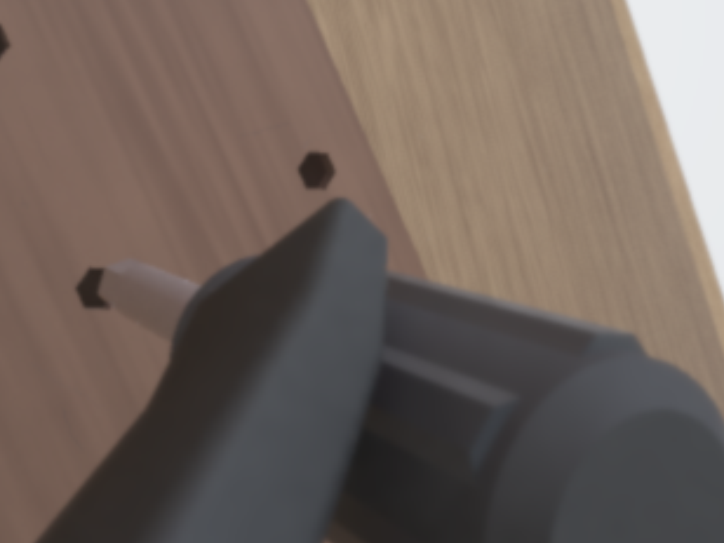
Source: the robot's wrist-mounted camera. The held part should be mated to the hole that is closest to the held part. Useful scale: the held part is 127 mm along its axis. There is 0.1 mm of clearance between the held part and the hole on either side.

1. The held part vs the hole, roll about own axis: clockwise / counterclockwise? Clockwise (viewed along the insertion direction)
Counterclockwise
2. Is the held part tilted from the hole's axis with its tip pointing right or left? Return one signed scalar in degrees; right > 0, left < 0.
-1
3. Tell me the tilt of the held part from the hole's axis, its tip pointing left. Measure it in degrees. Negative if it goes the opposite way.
1
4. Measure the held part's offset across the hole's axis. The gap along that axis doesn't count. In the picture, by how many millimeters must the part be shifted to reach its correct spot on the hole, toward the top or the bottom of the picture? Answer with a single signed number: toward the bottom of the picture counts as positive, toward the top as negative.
+3.1 mm
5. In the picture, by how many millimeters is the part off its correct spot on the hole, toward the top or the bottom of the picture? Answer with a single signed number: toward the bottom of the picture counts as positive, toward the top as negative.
-3.1 mm
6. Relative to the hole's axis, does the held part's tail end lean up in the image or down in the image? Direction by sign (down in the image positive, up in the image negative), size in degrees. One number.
3
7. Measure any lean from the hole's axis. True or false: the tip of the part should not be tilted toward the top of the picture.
True
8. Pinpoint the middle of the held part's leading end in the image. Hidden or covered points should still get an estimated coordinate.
x=122, y=283
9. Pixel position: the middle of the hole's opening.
x=99, y=288
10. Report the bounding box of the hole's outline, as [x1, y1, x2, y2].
[76, 267, 121, 310]
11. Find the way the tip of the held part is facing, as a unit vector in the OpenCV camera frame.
[-0.50, 0.07, 0.86]
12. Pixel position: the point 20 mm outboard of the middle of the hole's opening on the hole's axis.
x=127, y=298
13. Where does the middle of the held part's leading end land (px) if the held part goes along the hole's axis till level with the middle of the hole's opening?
x=84, y=272
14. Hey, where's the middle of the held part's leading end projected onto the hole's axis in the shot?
x=138, y=301
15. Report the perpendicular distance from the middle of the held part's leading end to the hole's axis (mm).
4.2
